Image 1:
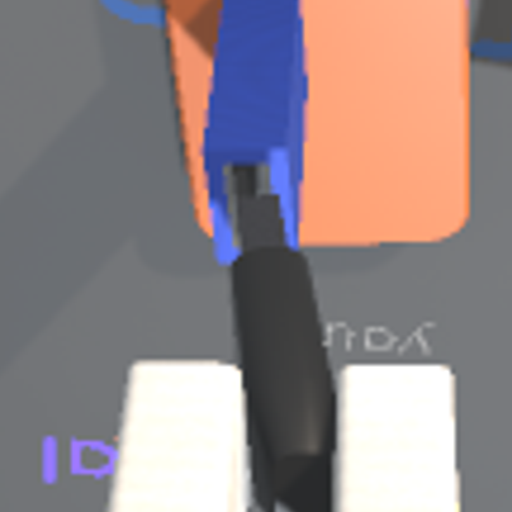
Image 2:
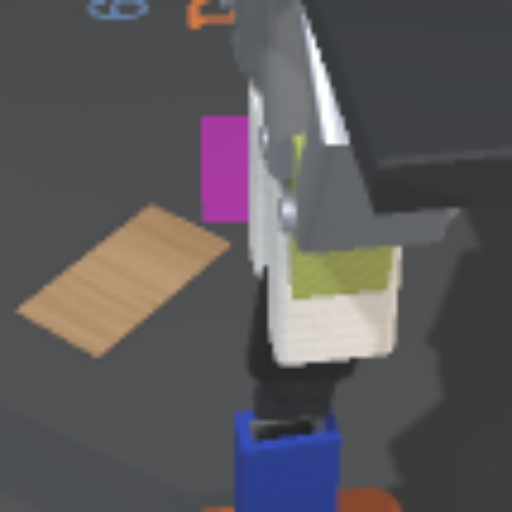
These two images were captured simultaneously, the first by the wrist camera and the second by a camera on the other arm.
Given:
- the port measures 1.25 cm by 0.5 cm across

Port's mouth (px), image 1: (250, 207)
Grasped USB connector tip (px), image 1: (259, 239)
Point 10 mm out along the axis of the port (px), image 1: (244, 271)
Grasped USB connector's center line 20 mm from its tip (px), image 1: (280, 364)
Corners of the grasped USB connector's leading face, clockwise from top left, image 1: (235, 196), (278, 192), (283, 281), (241, 285)
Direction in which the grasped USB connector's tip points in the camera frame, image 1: [-0.16, -0.40, 0.90]
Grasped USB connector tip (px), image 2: (289, 408)
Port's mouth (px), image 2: (287, 426)
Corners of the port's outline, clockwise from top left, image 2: (247, 420), (320, 410), (326, 431), (252, 442)
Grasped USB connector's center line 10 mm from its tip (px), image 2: (298, 371)
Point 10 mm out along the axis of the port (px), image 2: (288, 382)
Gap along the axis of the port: 5.3 mm
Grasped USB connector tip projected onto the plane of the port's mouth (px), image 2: (289, 431)
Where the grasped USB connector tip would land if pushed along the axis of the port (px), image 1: (262, 206)
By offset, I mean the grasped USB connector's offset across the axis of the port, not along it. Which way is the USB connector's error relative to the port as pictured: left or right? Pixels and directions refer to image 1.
Right
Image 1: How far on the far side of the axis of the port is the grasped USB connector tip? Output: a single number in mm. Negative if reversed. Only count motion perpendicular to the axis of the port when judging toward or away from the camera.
-0.3
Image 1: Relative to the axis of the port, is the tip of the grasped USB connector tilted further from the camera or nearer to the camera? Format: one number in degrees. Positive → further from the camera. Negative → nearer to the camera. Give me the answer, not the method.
7
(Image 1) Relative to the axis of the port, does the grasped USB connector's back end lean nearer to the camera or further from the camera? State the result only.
Nearer
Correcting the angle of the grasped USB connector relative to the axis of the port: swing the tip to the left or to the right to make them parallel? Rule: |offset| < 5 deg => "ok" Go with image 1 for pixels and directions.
Right
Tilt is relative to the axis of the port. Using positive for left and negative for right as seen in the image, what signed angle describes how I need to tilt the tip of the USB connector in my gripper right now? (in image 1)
-8°
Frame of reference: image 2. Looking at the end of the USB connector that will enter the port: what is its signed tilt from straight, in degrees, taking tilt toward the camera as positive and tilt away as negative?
-8°
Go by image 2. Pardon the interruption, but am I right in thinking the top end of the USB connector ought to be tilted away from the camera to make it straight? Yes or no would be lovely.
Yes
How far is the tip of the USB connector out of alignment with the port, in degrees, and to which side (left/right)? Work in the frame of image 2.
7 degrees, left
